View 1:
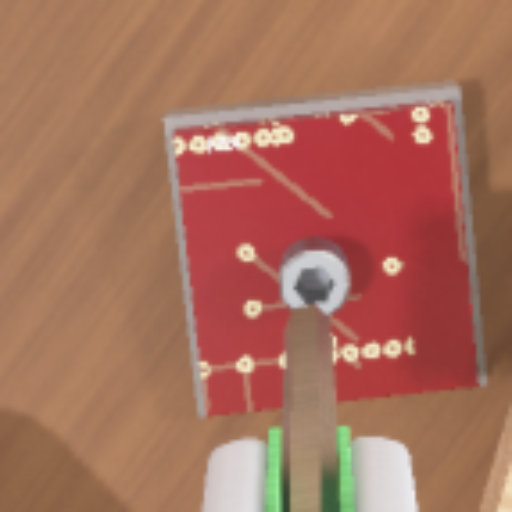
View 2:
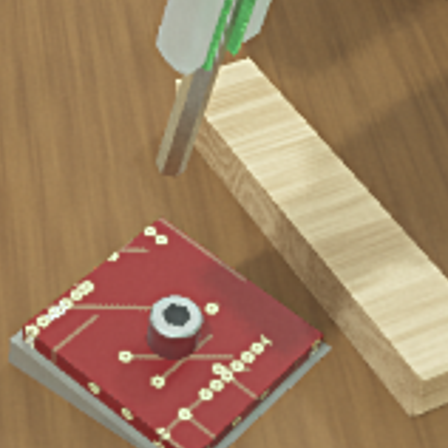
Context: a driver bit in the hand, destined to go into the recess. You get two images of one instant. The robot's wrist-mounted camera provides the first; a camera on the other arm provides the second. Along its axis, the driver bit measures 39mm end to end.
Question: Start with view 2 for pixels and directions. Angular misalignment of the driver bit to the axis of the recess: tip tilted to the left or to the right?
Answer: left
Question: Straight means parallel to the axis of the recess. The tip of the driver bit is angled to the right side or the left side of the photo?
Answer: It is angled to the left side.
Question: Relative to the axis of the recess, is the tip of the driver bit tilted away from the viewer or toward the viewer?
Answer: away
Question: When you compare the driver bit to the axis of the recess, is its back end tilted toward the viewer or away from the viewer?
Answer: toward
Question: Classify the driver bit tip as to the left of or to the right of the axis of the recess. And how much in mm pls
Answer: 4.4 mm left
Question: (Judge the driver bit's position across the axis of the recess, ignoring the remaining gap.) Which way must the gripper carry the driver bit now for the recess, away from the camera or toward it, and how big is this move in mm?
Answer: Toward the camera, 2.6 mm.
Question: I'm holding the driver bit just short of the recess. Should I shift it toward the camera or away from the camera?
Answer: I should shift it toward the camera.
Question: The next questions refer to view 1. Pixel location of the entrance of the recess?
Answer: x=314, y=285
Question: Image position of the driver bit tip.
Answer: x=308, y=323
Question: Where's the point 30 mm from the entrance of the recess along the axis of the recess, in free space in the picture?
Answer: x=316, y=389
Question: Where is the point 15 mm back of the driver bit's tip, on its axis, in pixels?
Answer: x=309, y=412
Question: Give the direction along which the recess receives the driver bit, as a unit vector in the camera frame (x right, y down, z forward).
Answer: [-0.04, -0.11, 0.99]
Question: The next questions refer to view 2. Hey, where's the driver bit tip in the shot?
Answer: x=170, y=166
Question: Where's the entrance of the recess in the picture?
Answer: x=176, y=315
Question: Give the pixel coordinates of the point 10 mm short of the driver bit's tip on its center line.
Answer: x=185, y=118
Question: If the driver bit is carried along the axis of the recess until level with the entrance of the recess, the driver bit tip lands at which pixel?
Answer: x=149, y=296
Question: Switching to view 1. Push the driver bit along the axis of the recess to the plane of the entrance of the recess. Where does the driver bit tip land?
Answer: x=307, y=240
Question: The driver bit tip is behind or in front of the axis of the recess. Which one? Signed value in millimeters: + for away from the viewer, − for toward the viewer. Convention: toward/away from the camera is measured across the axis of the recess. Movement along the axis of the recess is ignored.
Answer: -5.1
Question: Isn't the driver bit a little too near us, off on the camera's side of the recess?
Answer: Yes
